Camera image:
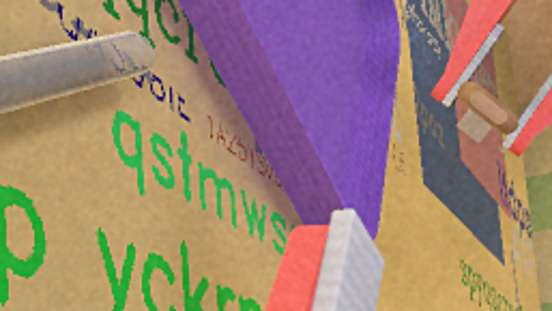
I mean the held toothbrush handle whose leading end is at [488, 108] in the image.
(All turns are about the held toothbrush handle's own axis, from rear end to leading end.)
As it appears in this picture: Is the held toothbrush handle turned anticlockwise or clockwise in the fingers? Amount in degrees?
Clockwise, 3 degrees
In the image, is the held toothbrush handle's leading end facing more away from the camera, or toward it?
Toward
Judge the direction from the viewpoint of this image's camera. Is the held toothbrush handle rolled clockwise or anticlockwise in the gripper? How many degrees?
Clockwise, 3 degrees
